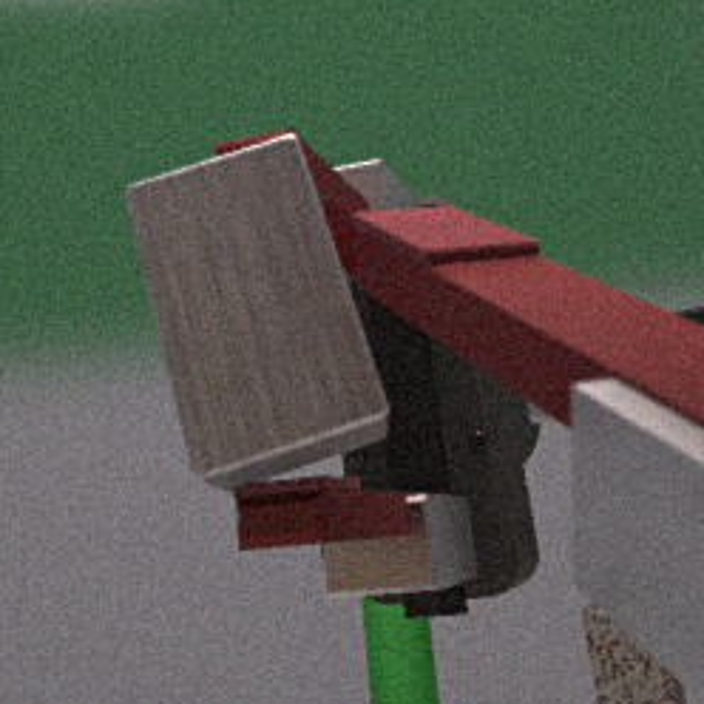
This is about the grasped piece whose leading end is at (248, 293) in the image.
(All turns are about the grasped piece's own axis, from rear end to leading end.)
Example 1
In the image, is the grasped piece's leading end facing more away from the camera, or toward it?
toward

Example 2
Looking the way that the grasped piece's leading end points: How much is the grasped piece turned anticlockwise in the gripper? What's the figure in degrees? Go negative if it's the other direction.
-12
